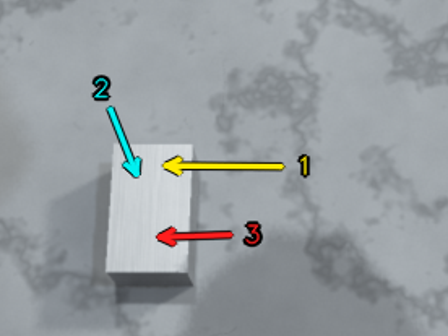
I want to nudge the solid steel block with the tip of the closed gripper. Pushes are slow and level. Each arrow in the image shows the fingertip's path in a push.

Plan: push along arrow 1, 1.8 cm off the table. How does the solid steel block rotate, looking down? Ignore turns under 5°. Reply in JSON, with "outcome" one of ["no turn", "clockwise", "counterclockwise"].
{"outcome": "counterclockwise"}
